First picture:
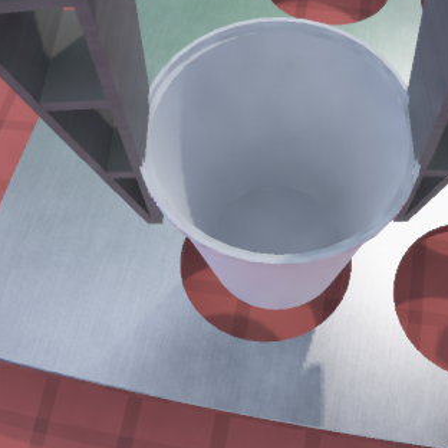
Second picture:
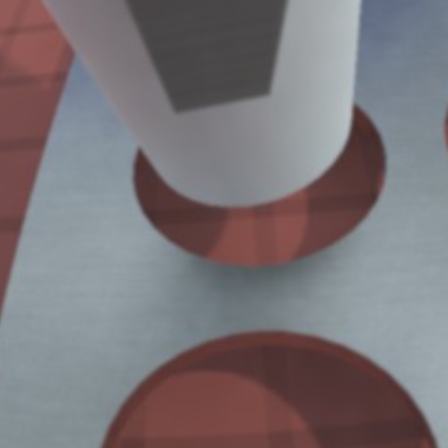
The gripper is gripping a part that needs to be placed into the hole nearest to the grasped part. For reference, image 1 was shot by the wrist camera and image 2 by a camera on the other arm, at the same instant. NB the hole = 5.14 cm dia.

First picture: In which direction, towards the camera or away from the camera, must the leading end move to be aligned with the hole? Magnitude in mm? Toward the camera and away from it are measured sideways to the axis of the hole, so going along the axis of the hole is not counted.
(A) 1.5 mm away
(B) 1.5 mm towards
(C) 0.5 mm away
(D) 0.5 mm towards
A
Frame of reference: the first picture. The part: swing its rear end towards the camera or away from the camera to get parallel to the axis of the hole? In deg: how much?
away, 6°
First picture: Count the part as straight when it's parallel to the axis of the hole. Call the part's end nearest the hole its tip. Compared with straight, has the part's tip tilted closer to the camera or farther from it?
Farther from the camera.
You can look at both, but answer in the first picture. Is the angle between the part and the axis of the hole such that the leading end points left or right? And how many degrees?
0°
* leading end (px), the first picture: (276, 245)
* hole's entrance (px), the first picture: (265, 260)
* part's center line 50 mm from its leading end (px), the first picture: (279, 157)
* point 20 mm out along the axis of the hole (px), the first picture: (265, 226)
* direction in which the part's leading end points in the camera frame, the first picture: [-0.01, 0.37, 0.93]
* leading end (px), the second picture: (248, 124)
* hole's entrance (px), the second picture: (258, 157)
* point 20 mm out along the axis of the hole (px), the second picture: (250, 81)
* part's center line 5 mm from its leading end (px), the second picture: (243, 104)
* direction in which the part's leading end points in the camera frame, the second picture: [0.13, 0.71, 0.70]
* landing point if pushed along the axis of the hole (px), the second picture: (253, 169)
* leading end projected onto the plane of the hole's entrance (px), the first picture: (275, 265)
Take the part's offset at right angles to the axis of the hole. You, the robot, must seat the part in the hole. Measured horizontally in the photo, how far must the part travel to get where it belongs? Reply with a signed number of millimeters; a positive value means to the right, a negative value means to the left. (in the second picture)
+1.2 mm
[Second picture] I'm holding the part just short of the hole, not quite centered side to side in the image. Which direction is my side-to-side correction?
Rightward.
